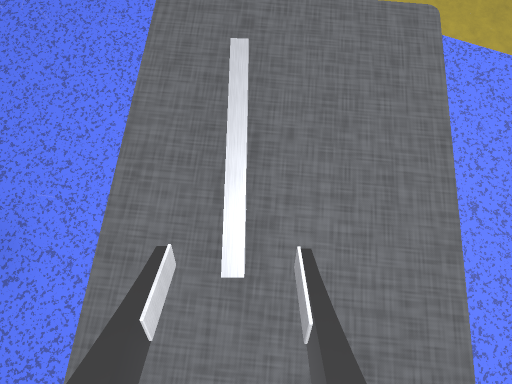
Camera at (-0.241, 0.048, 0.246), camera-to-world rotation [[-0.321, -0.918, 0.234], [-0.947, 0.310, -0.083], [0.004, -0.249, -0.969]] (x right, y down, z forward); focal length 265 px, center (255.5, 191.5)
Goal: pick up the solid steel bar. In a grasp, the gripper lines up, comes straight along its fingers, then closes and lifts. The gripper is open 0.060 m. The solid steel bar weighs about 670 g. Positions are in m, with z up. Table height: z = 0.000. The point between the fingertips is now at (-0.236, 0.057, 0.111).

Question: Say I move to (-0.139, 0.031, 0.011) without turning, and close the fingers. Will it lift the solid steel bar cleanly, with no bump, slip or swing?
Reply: Yes.

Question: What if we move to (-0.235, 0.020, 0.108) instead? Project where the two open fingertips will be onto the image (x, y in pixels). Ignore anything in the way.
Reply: (246, 230) and (361, 232)

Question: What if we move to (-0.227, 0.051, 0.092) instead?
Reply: (190, 236) and (294, 238)

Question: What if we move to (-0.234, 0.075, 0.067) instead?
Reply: (166, 262) and (258, 263)
